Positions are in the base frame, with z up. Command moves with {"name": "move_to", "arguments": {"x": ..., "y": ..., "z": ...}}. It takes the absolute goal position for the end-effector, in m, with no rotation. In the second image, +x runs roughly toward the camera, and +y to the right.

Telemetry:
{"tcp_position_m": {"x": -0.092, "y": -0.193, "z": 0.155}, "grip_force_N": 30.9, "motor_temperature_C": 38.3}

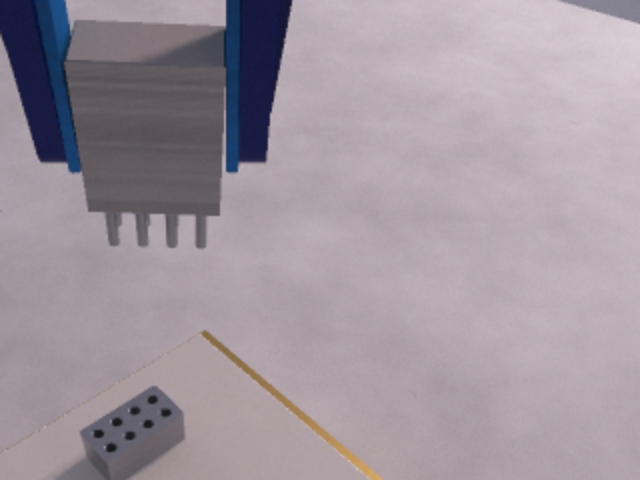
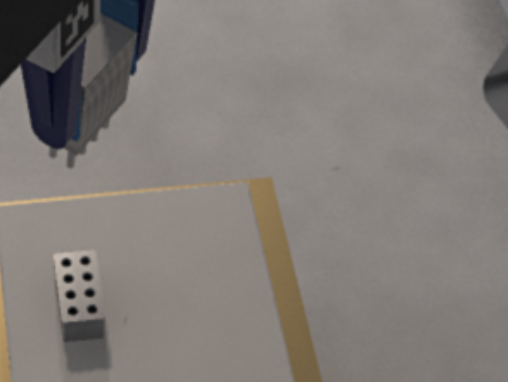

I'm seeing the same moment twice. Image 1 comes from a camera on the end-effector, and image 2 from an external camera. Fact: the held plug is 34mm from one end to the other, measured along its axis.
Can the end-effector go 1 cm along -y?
{"name": "move_to", "arguments": {"x": -0.092, "y": -0.203, "z": 0.155}}
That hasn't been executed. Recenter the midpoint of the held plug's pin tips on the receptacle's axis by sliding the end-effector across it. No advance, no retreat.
{"name": "move_to", "arguments": {"x": -0.081, "y": -0.195, "z": 0.155}}
